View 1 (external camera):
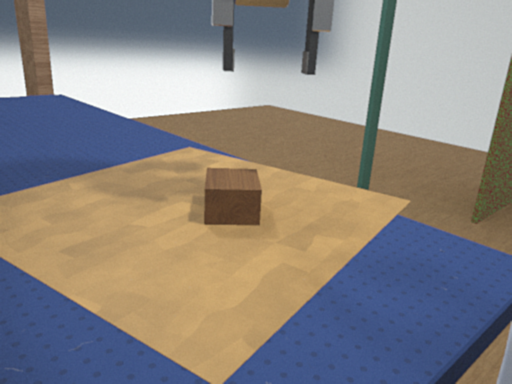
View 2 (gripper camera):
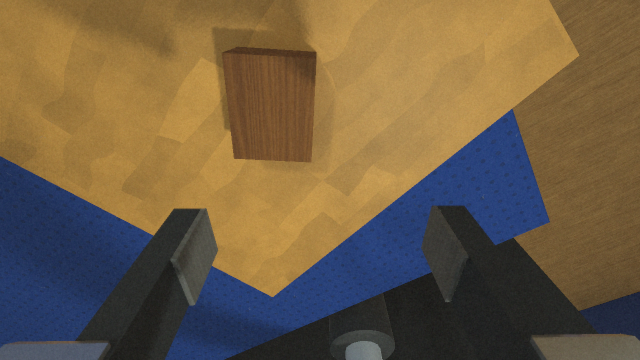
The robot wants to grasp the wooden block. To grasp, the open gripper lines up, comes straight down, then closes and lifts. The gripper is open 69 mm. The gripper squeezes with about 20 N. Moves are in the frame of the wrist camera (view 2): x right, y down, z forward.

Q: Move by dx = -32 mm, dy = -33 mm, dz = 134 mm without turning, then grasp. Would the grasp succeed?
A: No

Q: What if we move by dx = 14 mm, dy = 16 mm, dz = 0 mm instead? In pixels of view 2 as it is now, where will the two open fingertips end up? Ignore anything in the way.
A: [255, 280] and [467, 277]

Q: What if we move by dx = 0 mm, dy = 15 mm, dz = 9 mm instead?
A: [223, 265] and [415, 263]

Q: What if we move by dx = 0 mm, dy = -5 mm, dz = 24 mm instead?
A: [236, 207] and [403, 205]

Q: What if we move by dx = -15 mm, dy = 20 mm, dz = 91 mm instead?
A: [245, 234] and [349, 233]

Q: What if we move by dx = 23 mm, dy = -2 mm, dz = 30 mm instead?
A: [294, 213] and [452, 211]

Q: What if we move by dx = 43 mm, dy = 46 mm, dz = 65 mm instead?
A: [335, 290] and [457, 289]

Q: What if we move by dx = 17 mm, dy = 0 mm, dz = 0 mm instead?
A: [265, 229] and [477, 227]

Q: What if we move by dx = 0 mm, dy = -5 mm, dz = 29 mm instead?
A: [240, 205] and [400, 203]
